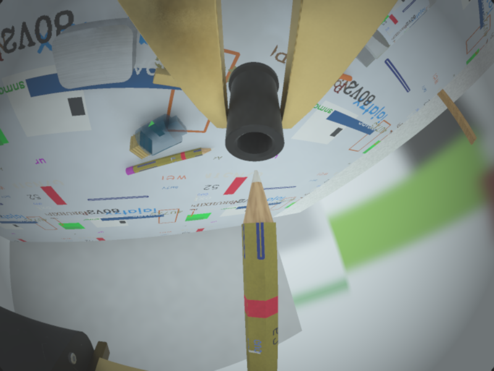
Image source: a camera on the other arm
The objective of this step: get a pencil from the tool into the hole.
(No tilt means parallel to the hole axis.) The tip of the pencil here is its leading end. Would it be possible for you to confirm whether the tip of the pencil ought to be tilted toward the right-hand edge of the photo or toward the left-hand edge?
It ought to be tilted toward the right-hand edge.
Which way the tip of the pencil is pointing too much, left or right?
It points too much to the left.
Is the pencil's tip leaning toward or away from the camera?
It's leaning toward the camera.
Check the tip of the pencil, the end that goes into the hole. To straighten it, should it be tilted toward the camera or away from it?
Away from it
